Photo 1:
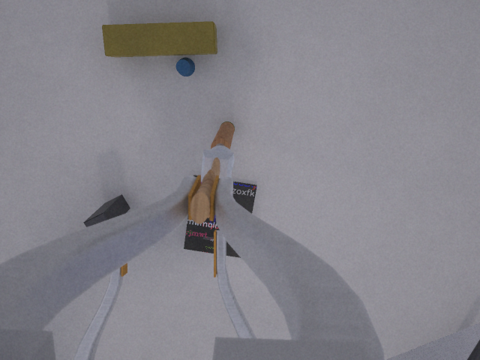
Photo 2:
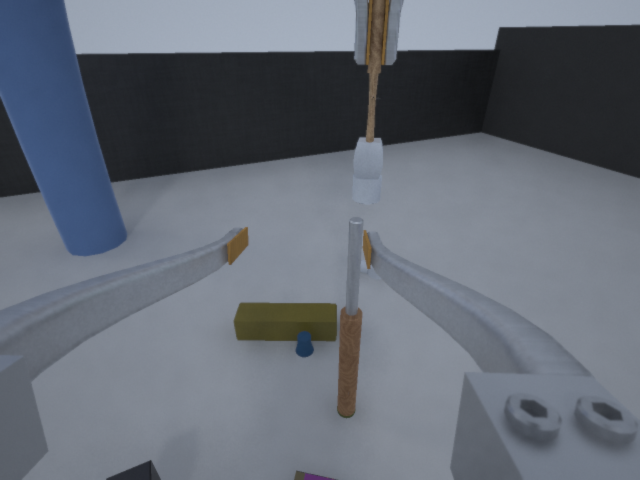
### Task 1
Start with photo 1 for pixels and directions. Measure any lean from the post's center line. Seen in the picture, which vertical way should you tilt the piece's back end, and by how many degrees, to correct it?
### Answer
Down, 3°

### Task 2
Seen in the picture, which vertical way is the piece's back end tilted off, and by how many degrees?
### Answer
Up, 3°

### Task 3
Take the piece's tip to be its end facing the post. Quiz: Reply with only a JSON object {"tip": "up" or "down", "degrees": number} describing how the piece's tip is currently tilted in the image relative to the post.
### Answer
{"tip": "down", "degrees": 3}

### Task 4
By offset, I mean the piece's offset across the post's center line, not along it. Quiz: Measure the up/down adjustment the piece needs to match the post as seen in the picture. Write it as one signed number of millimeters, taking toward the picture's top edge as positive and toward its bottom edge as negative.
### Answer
-7 mm

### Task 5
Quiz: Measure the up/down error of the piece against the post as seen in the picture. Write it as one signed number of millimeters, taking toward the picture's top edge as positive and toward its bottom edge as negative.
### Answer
+7 mm

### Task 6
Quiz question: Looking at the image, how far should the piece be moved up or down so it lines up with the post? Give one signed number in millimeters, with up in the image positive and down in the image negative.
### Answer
-7 mm

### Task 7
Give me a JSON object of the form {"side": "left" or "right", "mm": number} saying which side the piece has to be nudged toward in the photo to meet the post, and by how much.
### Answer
{"side": "left", "mm": 5}

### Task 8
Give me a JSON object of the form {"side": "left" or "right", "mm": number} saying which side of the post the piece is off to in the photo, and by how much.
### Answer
{"side": "right", "mm": 5}
